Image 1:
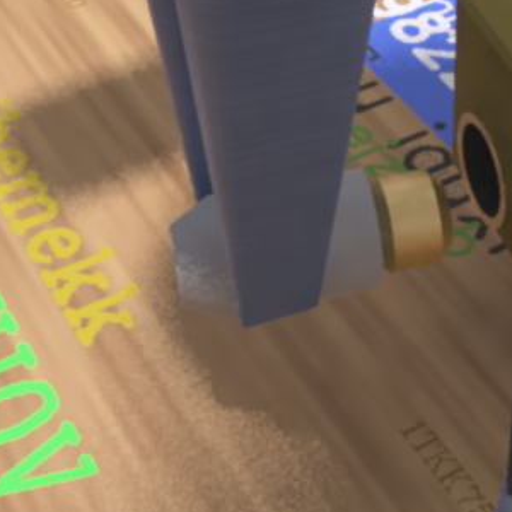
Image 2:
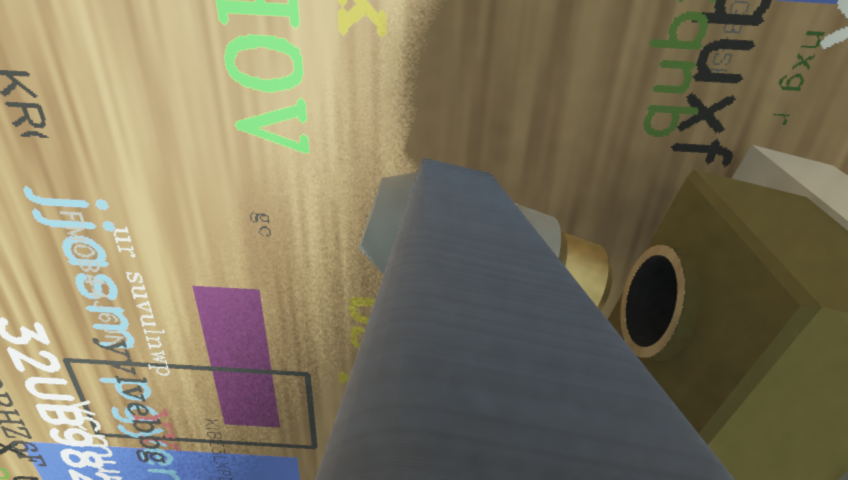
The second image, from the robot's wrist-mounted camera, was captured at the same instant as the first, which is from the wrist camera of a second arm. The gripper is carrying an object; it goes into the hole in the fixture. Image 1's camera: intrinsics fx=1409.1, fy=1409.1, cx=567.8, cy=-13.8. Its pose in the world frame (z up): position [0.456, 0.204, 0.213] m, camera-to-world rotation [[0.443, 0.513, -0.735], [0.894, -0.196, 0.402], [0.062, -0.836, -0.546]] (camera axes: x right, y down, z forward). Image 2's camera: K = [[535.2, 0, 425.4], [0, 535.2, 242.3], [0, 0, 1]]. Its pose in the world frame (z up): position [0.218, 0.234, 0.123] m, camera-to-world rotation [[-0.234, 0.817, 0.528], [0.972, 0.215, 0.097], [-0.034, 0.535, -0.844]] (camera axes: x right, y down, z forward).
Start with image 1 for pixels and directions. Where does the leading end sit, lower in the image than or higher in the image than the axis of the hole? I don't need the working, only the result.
lower
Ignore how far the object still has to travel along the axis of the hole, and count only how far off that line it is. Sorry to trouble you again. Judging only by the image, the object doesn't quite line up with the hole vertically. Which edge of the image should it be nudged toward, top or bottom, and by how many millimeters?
Top, 5.9 mm
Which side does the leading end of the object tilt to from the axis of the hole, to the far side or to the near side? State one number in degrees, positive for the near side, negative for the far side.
+5
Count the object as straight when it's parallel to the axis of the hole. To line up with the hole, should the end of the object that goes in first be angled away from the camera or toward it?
away
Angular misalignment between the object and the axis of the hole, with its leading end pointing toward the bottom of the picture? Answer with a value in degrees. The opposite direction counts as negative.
+5
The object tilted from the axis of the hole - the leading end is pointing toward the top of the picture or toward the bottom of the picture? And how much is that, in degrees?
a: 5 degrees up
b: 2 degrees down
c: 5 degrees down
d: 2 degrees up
c
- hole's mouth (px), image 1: (480, 170)
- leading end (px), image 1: (444, 213)
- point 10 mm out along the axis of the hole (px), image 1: (430, 183)
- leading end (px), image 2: (595, 289)
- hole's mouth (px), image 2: (649, 300)
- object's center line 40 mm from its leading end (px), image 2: (411, 226)
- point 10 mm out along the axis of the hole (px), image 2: (601, 289)
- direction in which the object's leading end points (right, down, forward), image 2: [0.94, 0.31, 0.15]
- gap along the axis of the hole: 8.6 mm
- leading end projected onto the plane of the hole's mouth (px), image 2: (634, 297)
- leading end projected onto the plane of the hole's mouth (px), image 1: (487, 201)
